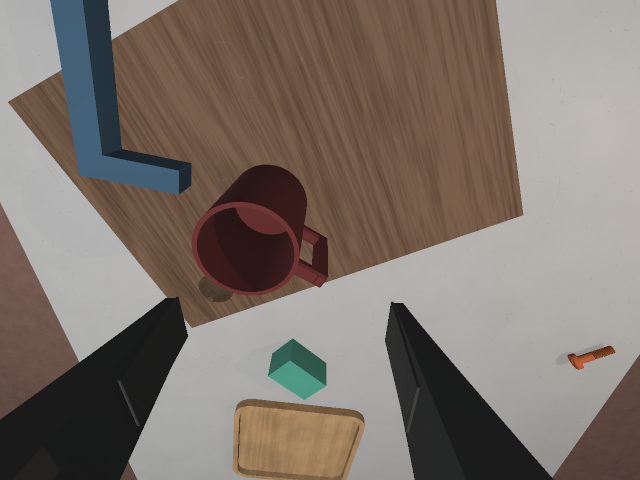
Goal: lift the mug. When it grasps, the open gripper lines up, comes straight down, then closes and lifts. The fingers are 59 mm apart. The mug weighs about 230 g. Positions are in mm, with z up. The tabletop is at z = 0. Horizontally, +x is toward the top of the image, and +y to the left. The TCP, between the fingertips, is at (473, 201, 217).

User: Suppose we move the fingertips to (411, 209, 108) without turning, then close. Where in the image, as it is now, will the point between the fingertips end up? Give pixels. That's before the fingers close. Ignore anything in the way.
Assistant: (297, 279)

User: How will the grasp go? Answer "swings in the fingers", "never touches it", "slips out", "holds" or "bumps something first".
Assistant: never touches it

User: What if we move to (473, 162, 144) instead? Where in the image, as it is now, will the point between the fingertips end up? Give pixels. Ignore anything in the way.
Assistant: (380, 219)

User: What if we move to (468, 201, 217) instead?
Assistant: (286, 332)
